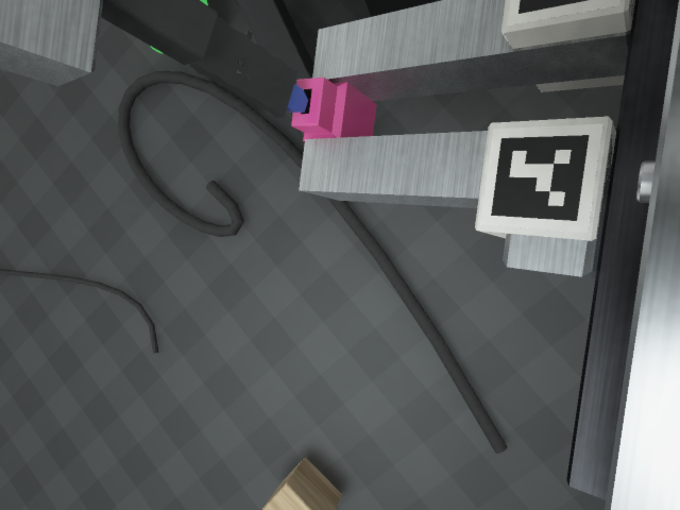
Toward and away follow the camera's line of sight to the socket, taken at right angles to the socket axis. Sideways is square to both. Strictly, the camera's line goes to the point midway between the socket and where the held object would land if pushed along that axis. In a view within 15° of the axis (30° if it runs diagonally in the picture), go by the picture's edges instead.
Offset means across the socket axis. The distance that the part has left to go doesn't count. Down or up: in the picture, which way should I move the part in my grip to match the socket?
up
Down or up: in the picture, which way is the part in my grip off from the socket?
down
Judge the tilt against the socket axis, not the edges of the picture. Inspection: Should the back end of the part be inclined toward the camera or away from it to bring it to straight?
The back end should be inclined 19° toward the camera.
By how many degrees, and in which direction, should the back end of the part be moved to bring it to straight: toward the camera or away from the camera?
19°, toward the camera
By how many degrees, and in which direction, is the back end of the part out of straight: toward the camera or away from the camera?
19°, away from the camera
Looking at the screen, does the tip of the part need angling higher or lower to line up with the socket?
Higher
